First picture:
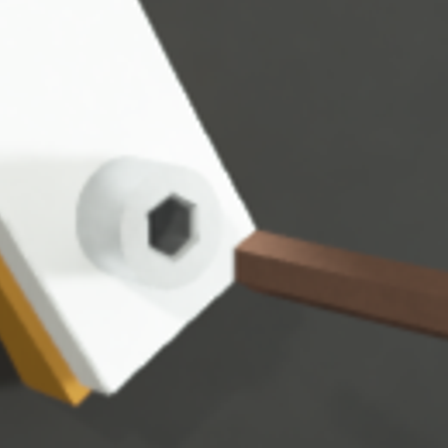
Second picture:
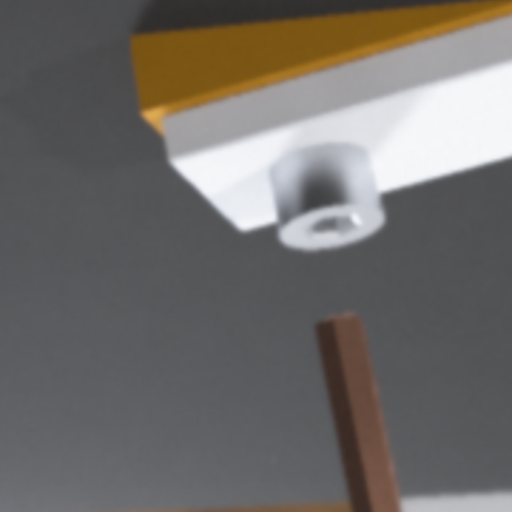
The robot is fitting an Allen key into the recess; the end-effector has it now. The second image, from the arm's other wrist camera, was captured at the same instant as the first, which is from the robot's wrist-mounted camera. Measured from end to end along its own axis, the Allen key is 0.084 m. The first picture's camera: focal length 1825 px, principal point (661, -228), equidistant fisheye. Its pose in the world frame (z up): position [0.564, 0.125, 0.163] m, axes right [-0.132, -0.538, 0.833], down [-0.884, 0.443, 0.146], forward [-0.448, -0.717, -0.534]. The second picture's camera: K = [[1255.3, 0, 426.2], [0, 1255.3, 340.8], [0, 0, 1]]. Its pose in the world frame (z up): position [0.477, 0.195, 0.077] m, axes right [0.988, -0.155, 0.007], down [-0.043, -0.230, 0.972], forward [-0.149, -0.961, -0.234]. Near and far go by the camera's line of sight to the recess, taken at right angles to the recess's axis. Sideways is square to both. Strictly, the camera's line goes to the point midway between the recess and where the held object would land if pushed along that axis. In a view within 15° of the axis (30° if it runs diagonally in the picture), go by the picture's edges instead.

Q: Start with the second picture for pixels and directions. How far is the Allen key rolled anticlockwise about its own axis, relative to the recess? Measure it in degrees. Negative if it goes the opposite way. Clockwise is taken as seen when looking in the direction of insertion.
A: -2
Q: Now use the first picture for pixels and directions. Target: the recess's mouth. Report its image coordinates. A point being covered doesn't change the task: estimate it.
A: (172, 227)
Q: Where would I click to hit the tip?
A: (251, 260)
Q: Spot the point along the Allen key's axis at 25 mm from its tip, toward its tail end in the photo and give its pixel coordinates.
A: (415, 298)
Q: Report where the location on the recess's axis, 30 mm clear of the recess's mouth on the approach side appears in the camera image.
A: (353, 270)
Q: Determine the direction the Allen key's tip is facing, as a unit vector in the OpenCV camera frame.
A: [-0.78, 0.04, 0.62]
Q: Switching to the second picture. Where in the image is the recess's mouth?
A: (332, 227)
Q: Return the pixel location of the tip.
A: (338, 321)
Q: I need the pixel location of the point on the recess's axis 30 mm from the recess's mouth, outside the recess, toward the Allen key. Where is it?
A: (377, 442)
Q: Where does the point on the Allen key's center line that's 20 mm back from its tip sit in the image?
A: (368, 468)
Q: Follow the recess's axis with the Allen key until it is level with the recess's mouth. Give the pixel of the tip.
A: (319, 230)
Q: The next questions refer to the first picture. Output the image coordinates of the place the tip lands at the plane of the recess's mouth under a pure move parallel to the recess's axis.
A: (178, 241)
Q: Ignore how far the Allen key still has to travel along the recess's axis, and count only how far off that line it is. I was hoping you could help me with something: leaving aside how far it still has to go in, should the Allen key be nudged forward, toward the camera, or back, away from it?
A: forward
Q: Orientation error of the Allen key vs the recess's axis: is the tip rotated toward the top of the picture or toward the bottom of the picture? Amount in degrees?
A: 0°
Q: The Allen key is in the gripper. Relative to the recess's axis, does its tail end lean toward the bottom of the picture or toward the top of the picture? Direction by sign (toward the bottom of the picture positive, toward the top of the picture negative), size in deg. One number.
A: 0
